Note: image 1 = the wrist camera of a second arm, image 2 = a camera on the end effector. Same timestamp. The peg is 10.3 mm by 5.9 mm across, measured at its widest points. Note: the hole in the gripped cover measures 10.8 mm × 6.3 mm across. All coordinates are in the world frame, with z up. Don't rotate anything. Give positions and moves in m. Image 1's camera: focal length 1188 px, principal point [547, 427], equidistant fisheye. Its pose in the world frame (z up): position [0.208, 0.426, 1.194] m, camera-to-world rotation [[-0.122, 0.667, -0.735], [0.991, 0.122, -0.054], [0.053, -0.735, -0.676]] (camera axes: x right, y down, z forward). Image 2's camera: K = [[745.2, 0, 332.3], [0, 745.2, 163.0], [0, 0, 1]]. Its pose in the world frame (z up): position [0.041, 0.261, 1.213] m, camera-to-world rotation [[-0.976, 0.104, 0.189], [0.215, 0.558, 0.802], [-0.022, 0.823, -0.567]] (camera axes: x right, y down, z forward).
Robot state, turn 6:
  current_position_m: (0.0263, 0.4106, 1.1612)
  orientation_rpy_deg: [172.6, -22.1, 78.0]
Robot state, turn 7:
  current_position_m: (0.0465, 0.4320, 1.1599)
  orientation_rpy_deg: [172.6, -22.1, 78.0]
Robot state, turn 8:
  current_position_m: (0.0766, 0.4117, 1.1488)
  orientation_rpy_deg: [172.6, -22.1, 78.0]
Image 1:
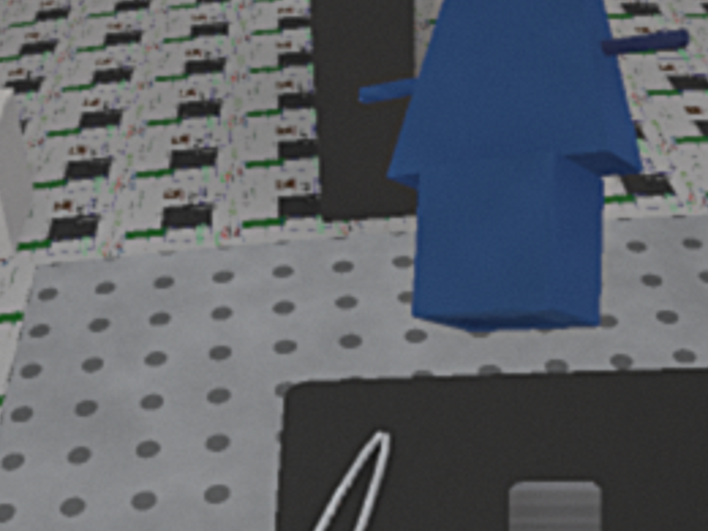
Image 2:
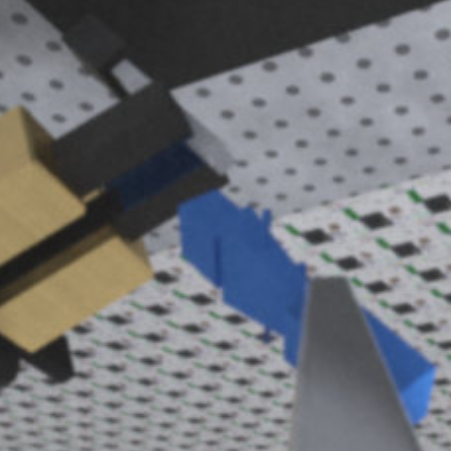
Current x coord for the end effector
0.0766 m
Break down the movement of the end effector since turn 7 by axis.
(0.0301, -0.0203, -0.0111)
